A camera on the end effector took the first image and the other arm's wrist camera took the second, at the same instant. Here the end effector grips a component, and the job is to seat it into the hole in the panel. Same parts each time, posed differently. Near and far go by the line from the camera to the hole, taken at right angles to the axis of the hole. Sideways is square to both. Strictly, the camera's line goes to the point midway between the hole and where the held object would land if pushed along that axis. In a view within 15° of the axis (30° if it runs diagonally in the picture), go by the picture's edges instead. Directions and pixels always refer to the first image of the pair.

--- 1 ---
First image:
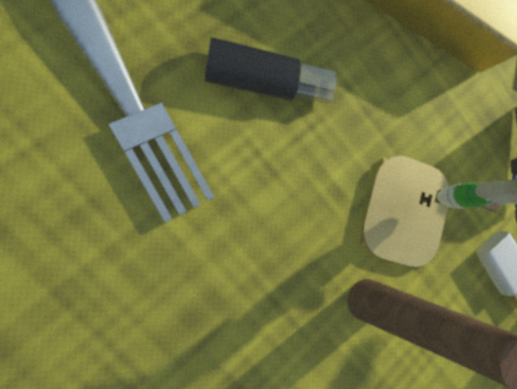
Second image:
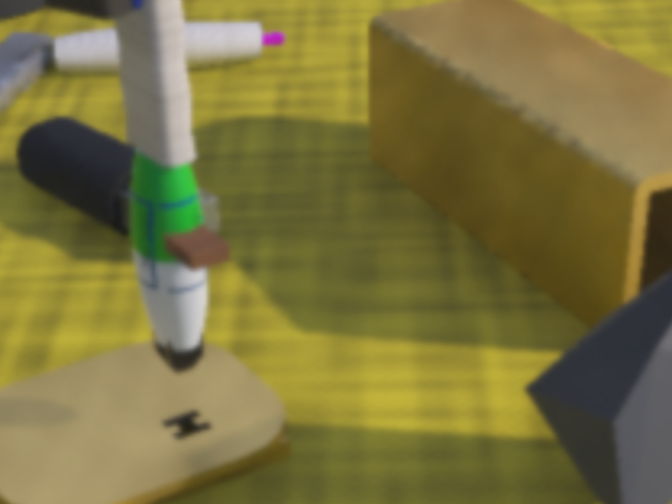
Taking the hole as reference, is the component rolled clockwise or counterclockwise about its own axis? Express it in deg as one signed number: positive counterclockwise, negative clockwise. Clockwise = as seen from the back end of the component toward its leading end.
0.0
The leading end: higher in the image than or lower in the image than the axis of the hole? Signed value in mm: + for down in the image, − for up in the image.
0
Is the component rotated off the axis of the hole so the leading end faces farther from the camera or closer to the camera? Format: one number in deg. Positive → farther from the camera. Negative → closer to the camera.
0.0
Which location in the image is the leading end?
x=438, y=198
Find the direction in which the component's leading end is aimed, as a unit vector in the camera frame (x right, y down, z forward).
[-0.37, 0.06, 0.93]

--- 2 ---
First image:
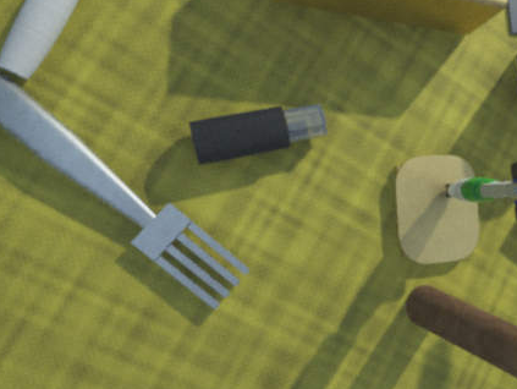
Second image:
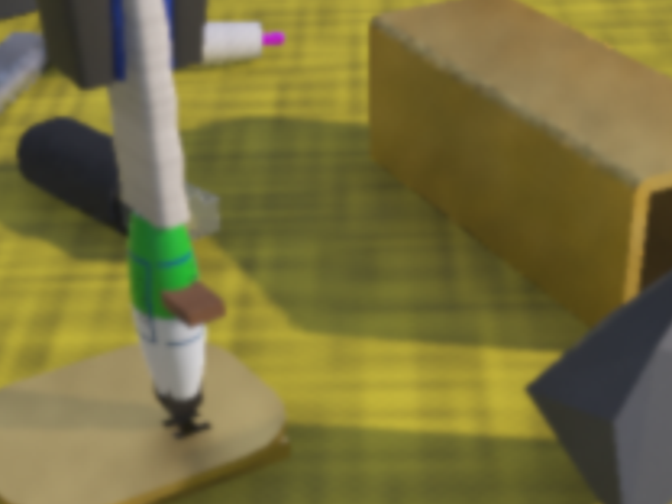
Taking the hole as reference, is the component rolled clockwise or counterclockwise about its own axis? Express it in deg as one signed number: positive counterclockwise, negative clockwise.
+0.9
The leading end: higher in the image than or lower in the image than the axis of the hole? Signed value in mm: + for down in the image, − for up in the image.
0
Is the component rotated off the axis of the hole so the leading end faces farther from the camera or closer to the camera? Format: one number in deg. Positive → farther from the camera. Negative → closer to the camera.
0.0
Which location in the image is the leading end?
x=450, y=190
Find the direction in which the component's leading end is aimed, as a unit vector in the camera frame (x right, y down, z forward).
[-0.27, 0.01, 0.96]

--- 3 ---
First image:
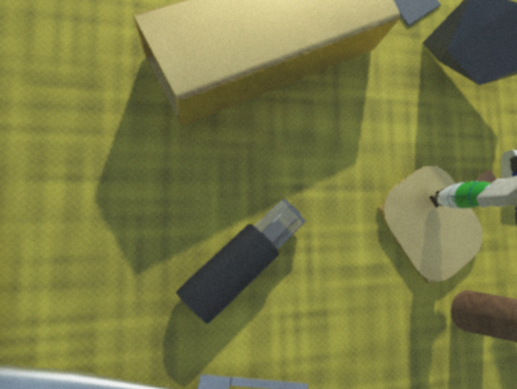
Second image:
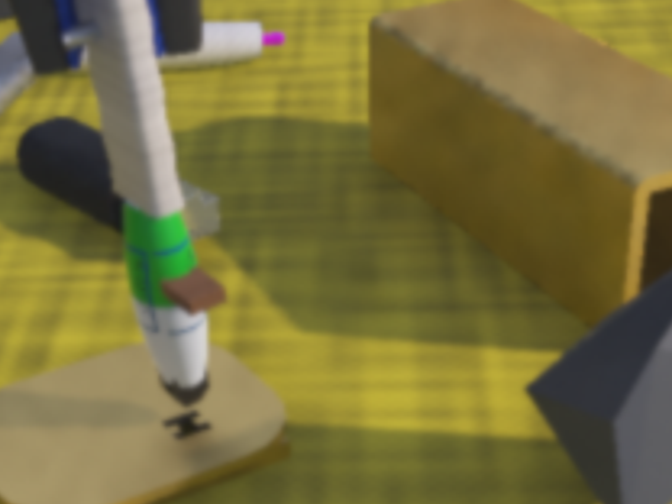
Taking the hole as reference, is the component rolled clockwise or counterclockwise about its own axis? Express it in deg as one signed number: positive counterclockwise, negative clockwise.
+2.8
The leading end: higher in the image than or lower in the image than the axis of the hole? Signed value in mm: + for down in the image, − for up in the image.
-1
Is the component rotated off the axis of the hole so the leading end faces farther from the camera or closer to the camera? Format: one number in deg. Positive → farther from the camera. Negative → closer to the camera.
-1.8
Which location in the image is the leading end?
x=437, y=197
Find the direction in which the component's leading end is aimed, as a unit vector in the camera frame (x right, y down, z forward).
[-0.37, 0.06, 0.93]

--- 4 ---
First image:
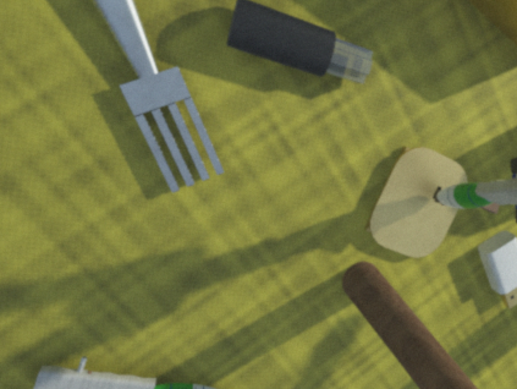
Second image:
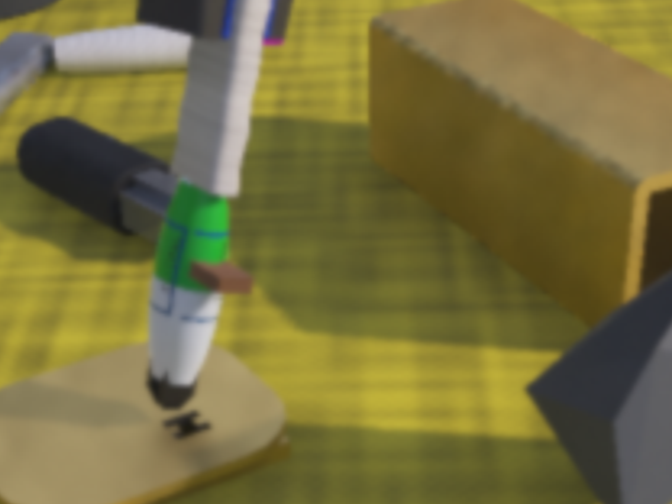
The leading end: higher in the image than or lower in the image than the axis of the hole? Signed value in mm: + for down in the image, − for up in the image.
+2
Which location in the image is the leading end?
x=437, y=198
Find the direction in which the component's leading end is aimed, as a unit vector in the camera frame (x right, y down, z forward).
[-0.37, 0.06, 0.93]
